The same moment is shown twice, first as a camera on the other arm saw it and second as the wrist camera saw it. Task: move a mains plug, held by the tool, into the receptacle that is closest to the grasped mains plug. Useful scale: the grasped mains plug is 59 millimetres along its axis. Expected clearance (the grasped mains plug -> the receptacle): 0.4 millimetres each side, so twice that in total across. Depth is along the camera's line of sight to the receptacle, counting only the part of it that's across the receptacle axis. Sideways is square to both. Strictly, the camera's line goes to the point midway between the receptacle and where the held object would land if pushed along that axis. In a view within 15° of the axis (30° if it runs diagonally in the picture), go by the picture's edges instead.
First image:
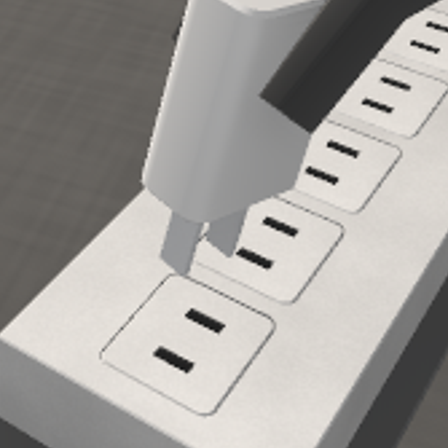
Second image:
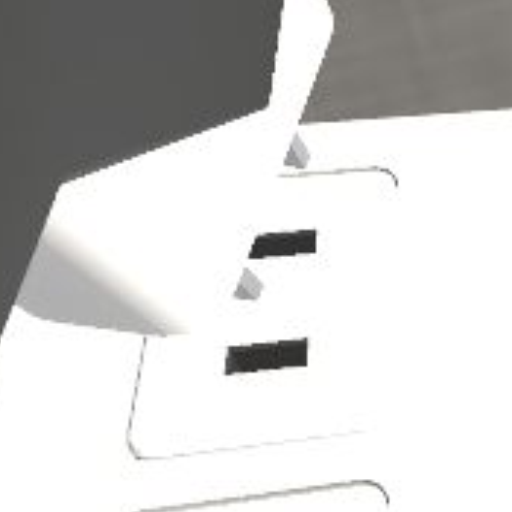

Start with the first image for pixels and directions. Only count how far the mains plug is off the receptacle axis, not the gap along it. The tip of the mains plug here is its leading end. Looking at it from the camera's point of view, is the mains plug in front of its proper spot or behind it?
behind

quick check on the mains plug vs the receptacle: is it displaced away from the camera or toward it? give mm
away from the camera, 2 mm

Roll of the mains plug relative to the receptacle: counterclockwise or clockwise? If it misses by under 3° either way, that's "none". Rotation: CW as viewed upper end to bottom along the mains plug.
clockwise

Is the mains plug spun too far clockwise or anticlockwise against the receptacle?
clockwise

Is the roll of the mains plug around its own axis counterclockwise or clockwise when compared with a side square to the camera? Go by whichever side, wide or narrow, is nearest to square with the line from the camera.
clockwise

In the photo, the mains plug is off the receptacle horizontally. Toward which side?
The left side

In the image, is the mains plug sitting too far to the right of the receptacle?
No

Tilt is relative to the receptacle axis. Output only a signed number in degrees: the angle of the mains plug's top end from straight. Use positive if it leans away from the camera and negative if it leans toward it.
6

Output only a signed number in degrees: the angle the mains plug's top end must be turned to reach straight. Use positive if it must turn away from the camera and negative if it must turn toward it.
-6

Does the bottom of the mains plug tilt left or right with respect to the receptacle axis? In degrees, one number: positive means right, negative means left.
-8

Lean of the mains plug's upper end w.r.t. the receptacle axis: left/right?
right

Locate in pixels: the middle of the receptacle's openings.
[189, 339]

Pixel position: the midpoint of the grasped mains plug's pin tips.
[196, 257]

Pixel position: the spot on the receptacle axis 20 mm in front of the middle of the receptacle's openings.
[199, 264]

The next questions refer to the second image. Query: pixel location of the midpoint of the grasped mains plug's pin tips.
[252, 222]

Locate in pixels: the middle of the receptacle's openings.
[272, 298]

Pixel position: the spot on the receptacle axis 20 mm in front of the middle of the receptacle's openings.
[233, 200]

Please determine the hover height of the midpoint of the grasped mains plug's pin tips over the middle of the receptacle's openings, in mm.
19

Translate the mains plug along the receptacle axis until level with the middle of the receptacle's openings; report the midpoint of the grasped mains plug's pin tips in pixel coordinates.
[288, 314]

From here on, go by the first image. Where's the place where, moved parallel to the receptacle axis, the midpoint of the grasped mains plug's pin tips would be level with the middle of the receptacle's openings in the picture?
[187, 329]
